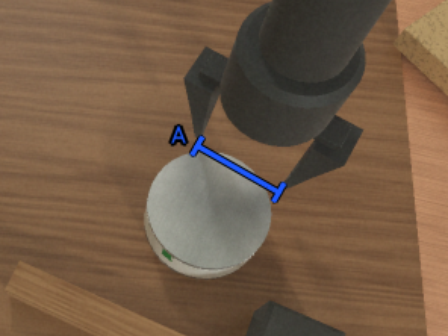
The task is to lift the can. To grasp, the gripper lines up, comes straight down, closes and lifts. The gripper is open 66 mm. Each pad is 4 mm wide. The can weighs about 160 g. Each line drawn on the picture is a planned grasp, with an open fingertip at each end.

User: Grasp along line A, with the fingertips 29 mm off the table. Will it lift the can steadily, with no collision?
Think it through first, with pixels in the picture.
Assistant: Open fingertips: (197, 145) and (278, 192)
Way in: clear.
The fingers overlap it by 6 mm from their tips.
They meet a corner or a slope.
That's too steep for friction to hold.
Answer: No.
